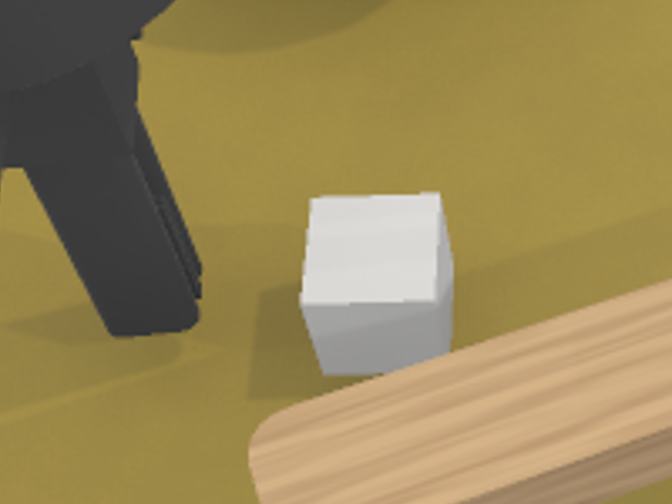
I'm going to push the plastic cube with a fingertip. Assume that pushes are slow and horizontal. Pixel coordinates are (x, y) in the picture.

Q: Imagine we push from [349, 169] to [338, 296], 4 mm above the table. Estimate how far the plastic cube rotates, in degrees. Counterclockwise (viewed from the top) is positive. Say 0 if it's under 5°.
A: 32
